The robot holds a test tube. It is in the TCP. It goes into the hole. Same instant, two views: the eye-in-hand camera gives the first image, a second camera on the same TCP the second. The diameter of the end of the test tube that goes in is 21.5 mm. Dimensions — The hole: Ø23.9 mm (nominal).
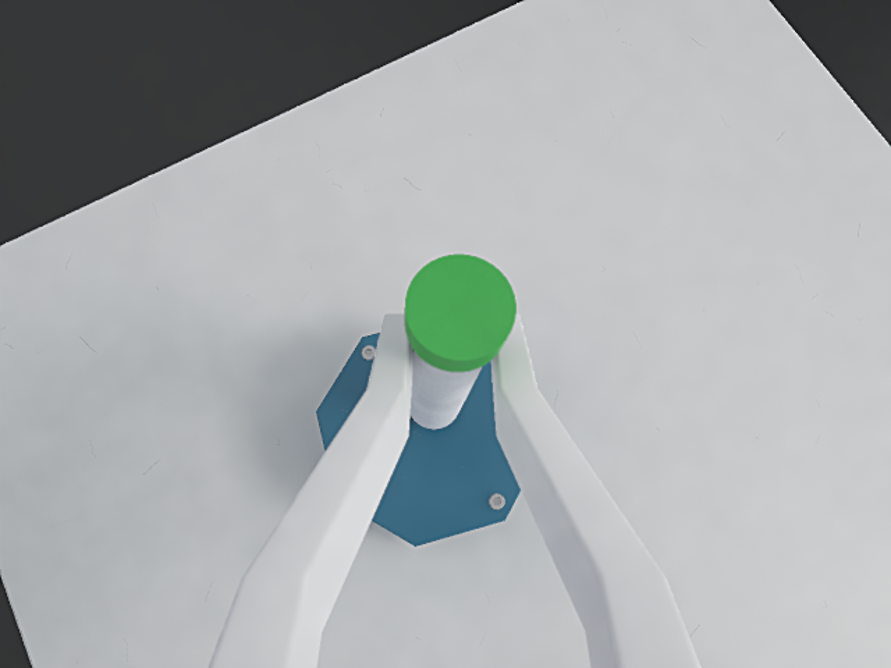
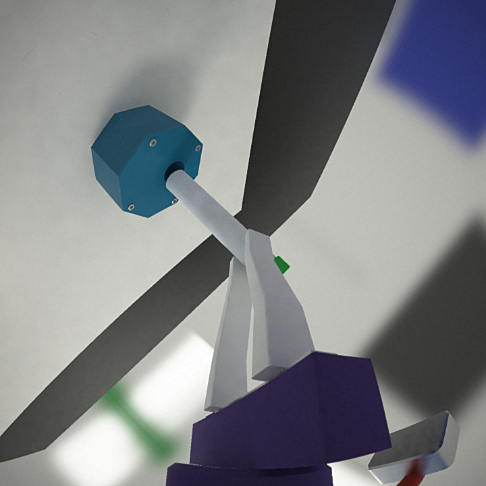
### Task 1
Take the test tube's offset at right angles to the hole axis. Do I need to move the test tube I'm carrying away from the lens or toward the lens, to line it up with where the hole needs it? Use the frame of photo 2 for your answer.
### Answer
I need to move it away from the lens.

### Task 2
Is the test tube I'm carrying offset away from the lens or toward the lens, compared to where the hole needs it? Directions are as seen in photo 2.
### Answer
It's offset toward the lens.

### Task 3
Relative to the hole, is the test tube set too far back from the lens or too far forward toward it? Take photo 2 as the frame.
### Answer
Too far forward toward the lens, 2.3 mm.

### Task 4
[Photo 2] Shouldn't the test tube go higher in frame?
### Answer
Yes

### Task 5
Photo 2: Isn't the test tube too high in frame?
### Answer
No

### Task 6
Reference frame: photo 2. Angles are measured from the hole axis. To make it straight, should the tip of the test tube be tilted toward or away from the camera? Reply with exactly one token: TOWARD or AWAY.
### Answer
AWAY

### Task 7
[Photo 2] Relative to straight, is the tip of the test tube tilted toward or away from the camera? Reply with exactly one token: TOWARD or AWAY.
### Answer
TOWARD

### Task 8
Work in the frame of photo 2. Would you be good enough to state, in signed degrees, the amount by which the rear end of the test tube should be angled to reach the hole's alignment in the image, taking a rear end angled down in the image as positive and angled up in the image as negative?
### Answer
-4°

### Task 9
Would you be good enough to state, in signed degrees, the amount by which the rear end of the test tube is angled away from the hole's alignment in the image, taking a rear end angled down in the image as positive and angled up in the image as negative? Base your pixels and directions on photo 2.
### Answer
+4°

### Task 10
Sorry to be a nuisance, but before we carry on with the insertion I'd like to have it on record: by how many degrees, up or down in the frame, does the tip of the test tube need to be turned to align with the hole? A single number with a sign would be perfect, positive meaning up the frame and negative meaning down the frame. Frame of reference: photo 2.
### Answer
-4°
